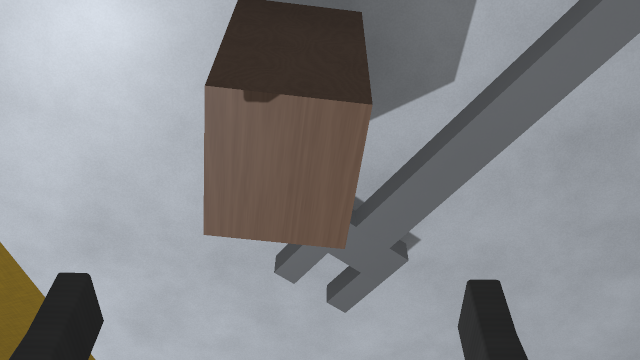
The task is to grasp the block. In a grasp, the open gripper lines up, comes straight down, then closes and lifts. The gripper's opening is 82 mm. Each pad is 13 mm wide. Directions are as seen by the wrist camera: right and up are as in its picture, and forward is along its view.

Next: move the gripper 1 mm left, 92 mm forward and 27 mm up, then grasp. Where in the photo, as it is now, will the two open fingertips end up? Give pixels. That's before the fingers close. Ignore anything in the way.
(184, 179) and (400, 183)

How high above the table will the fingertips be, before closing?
47 mm

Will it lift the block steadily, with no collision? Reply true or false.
true
